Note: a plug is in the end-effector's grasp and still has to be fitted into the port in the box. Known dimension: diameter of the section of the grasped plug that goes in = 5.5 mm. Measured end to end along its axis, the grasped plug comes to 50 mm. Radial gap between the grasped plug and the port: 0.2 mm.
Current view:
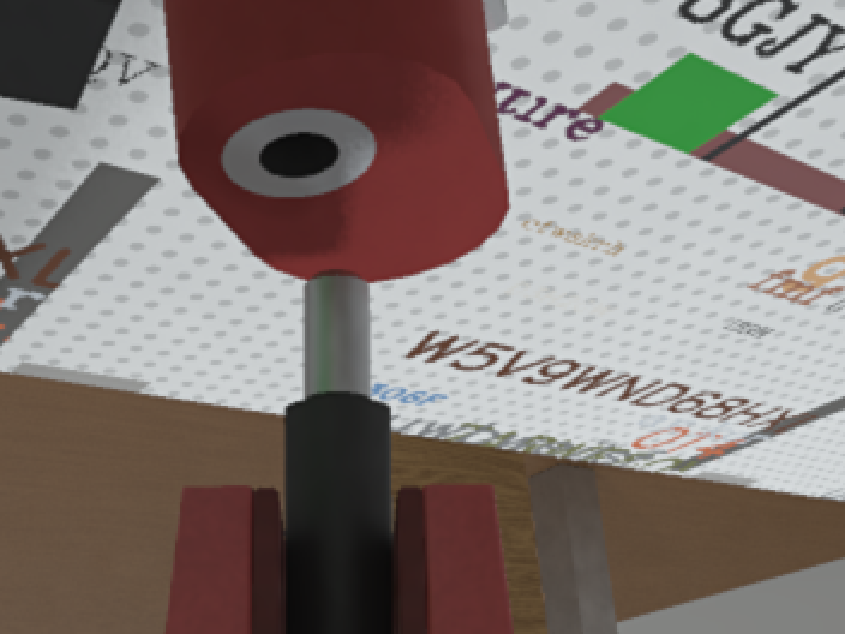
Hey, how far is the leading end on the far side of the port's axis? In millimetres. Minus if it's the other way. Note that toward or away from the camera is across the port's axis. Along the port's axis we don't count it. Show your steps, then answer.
Leading end at (336, 277), port at (299, 155)
Gap along the axis ≈ 3.9 mm
Pushed straight in, it lands at (331, 233)
Its miss has a component of 80.6 px away from the camera
Scale that way ≈ 6.75 px/mm
Offset = 80.6 / 6.75 = 11.9 mm
So: 11.9
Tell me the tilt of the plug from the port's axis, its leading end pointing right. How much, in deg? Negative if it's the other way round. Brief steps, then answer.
Leading end at (336, 277)
20 mm back along its center line: (338, 519)
If it were straight, that would be at (362, 511)
The difference has a component of 25.1 px left
At about 12.37 px/mm, that's 25.1 / 12.37 = 2.0 mm
Its tail end leans asin(2.0 / 20) = 6° that way, so its leading end points right
So: 6
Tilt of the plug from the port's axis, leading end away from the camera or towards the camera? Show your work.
If it were straight, the plug would be seen about 64° from end-on
It's seen about 70° from end-on
Its tail end leans 70 - 64 = 6° away from the camera, so its leading end points towards the camera
So: Towards
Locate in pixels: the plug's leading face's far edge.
(337, 285)
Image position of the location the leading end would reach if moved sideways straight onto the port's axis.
(304, 205)
